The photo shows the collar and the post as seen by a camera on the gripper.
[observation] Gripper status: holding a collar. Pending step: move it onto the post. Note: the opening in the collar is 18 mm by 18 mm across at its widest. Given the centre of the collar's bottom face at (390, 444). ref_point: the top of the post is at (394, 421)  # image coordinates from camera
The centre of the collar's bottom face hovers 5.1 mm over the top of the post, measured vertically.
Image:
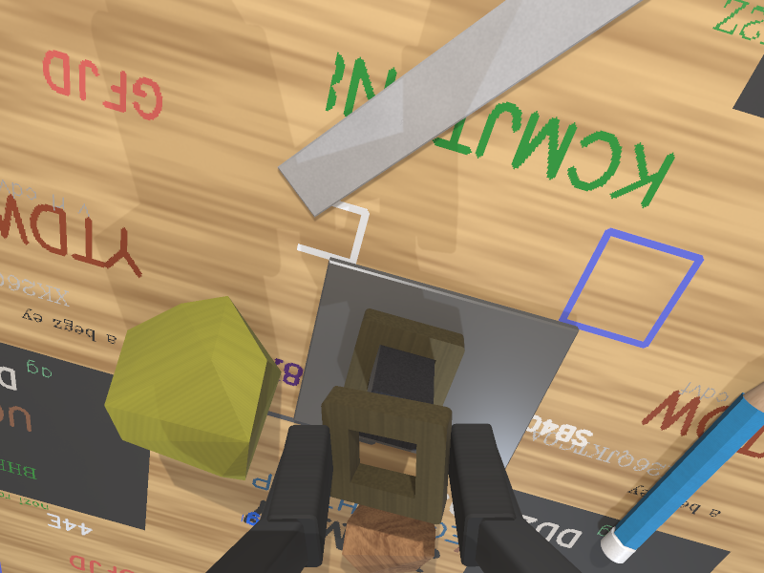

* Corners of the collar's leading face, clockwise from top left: (332, 384), (452, 407), (446, 503), (337, 476)
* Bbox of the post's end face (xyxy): [357, 389, 433, 451]
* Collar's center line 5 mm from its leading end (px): (384, 457)
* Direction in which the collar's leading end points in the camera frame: [0.31, -0.38, 0.87]
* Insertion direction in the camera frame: [0.11, -0.44, 0.89]
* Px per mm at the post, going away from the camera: 2.8
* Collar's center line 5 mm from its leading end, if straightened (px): (388, 458)
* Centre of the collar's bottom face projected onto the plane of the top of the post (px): (392, 431)
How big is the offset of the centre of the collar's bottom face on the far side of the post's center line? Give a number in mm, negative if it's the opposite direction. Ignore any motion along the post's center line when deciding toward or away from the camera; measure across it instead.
+3.7
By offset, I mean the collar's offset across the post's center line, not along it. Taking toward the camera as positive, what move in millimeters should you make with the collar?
3.7 mm
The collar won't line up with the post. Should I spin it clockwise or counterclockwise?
Spin it 15° clockwise.
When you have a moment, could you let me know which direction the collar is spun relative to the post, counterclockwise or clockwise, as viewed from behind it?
Counterclockwise
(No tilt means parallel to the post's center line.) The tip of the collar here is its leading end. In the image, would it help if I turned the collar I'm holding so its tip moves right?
No
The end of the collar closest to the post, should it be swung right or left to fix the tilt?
It should be swung left.
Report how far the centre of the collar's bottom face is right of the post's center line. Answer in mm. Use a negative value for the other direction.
-0.3
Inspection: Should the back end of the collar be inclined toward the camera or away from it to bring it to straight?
The back end should be inclined 2° away from the camera.
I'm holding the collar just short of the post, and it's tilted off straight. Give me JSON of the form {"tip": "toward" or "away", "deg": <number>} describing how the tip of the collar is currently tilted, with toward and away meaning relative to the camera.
{"tip": "away", "deg": 2}
